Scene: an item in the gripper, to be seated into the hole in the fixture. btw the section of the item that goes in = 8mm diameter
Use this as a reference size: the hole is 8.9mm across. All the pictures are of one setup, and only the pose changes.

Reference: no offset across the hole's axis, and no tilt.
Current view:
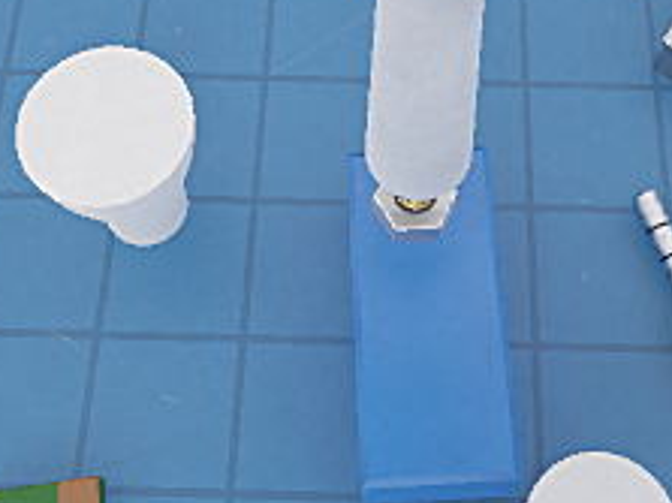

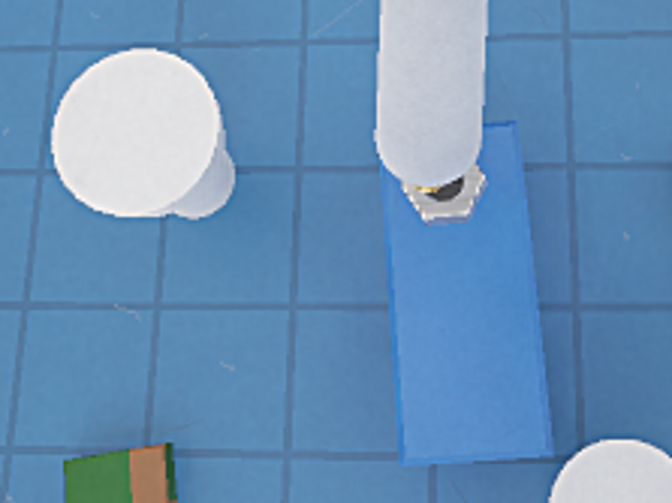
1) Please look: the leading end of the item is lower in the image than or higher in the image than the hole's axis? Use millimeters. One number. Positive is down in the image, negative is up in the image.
-0.6
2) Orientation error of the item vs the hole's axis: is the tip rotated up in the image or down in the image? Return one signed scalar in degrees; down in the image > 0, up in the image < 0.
+8
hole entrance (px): (442, 179)

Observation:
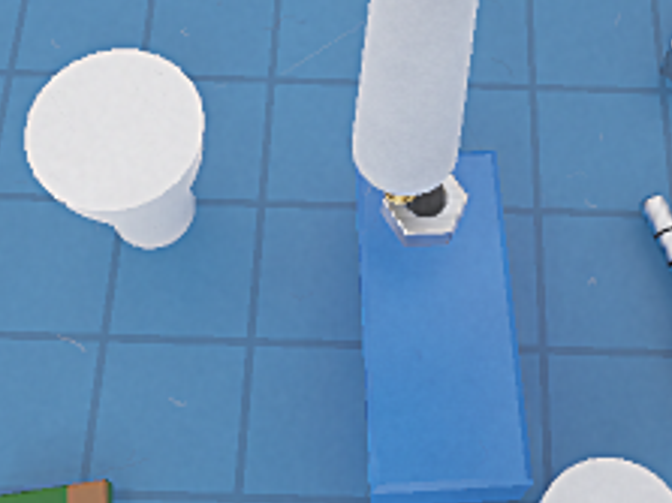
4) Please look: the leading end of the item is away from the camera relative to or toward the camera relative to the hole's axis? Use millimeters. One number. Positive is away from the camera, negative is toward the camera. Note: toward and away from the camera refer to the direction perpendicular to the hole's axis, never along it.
+1.6
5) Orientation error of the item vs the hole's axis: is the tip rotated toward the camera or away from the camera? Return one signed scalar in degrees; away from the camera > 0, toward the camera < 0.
0
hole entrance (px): (425, 197)

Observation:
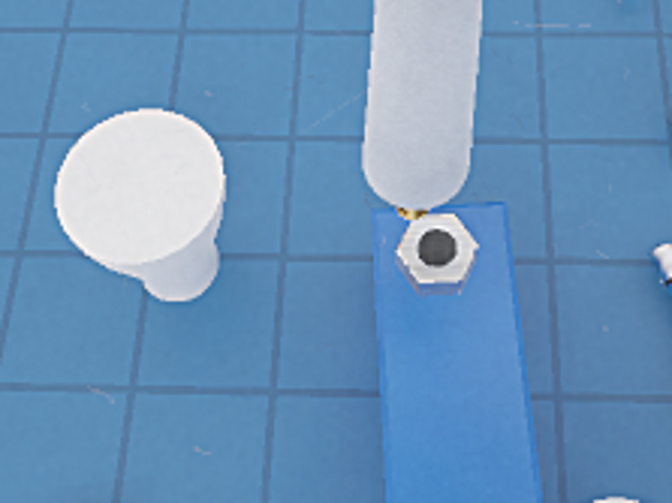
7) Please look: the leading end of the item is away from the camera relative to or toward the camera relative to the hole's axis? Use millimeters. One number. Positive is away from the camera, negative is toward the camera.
+3.9
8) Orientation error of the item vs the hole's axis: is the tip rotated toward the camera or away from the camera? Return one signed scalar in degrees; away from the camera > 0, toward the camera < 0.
+2
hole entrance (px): (437, 246)

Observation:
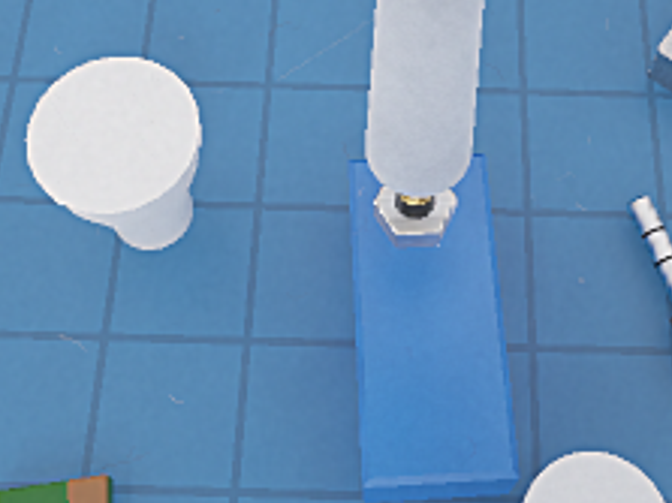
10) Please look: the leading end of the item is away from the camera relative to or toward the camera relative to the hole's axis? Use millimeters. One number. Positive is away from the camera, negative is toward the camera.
-0.3
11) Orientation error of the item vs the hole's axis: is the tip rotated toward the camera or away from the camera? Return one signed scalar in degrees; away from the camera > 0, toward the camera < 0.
0
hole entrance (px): (415, 199)

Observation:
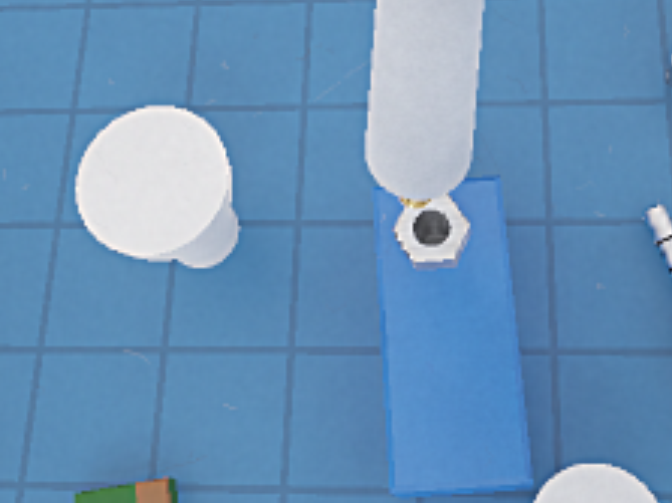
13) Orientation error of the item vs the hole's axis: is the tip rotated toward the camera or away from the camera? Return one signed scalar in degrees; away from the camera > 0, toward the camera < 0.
-3
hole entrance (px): (431, 226)
